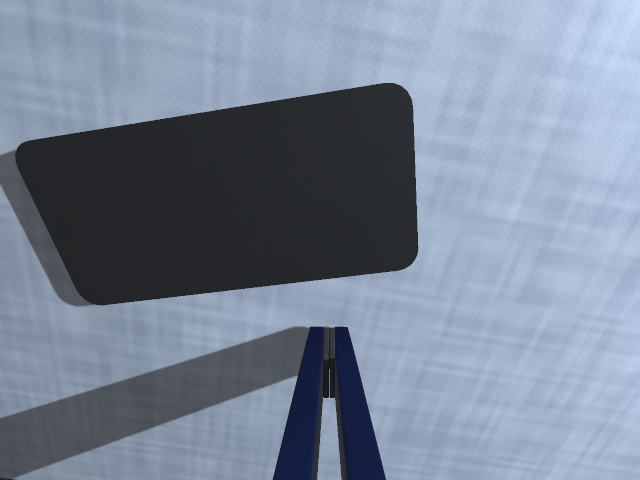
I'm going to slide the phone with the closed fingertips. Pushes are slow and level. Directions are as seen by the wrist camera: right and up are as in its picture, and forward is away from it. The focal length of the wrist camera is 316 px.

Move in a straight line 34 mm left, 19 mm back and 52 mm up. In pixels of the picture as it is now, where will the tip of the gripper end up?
(243, 229)

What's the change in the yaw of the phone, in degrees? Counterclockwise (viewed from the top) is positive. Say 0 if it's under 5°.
0

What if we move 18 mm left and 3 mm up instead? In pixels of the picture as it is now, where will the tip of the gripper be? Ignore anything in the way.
(288, 340)

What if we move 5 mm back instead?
(329, 350)

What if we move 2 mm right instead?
(334, 346)
